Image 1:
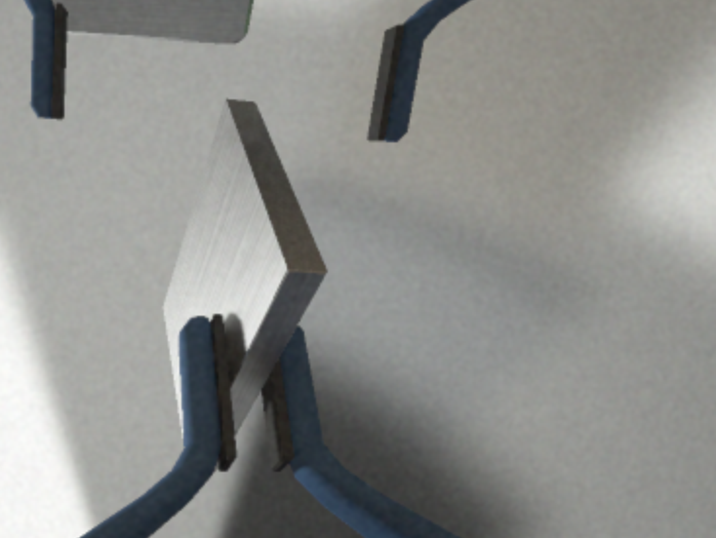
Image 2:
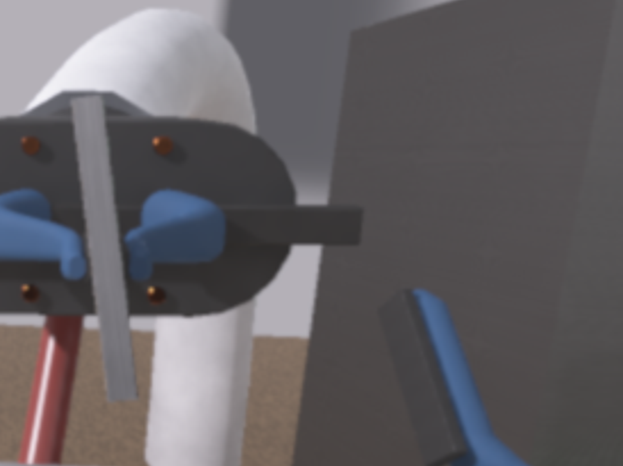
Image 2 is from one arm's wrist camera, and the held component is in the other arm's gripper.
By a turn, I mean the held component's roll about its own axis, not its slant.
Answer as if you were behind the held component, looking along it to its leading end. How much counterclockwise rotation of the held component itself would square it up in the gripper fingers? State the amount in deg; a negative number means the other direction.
7
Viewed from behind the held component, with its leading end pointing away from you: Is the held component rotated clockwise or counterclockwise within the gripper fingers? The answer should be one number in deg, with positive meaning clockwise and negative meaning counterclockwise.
7
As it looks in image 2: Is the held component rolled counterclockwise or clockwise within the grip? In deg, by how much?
counterclockwise, 7°
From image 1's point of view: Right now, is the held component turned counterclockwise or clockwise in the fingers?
clockwise
